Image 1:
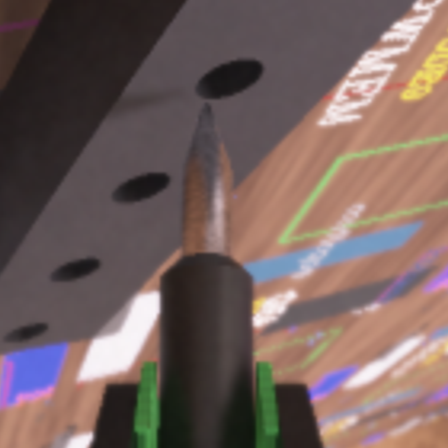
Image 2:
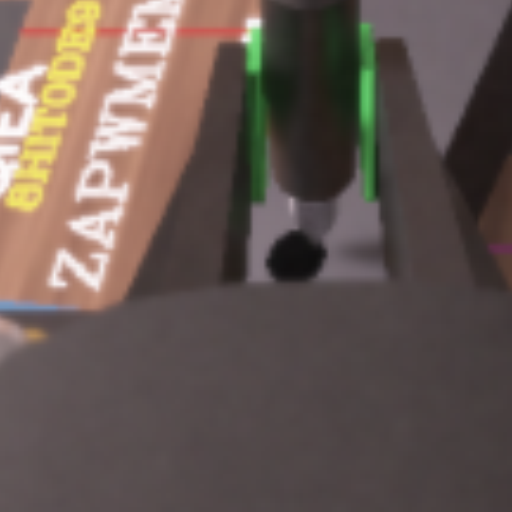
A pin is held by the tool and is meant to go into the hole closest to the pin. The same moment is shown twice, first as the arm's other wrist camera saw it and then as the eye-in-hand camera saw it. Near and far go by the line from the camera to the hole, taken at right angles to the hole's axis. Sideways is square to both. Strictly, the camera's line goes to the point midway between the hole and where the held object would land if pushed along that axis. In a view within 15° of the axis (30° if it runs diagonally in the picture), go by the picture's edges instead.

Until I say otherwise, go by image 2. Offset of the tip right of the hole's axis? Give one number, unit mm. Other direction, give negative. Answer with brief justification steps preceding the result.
Tip at [316, 244], hole at [296, 258]
Gap along the axis ≈ 2.1 mm
Pushed straight in, it lands at [321, 250]
Its miss has a component of 24.2 px right
Scale that way ≈ 7.24 px/mm
Offset = 24.2 / 7.24 = 3.3 mm
Final answer: 3.3

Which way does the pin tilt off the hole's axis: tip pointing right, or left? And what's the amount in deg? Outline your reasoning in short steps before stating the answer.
Tip at [316, 244]
50 mm back along its center line: [310, 38]
If it were straight, that would be at [163, 59]
The difference has a component of 125.2 px right
At about 9.08 px/mm, that's 125.2 / 9.08 = 13.8 mm
Its tail end leans asin(13.8 / 50) = 16° that way, so its tip points left
Final answer: Left, 16°
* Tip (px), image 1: [206, 104]
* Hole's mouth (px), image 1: [229, 79]
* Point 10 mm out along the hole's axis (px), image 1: [258, 150]
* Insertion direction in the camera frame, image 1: [-0.33, -0.91, 0.27]
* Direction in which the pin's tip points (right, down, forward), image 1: [0.00, -0.96, 0.27]
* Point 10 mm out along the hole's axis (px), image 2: [269, 228]
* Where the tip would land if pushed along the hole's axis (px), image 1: [200, 90]
